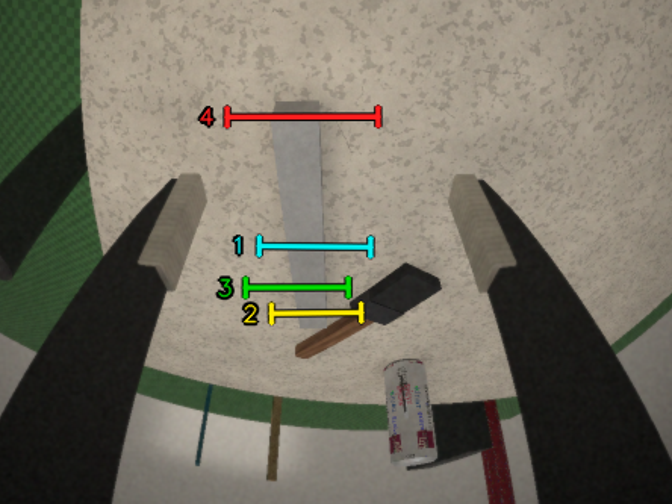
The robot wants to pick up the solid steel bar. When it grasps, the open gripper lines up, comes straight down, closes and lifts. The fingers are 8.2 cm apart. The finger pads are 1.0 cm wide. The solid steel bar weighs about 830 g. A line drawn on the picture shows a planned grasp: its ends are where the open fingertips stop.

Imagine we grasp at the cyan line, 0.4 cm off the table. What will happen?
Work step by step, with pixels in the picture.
Open fingertips: (259, 246) and (370, 247)
Way in: clear.
The fingers overlap it by 1.6 cm from their tips.
Width at the pads: 2.4 cm
Once gripped, the pads press on it head-on.
Weight: about 830 g
Center of mass: (306, 245), 0.9 cm horizontally from the middle of where it's gripped
The pads can hold that.
Answer: It's held firmly, and lifts cleanly.
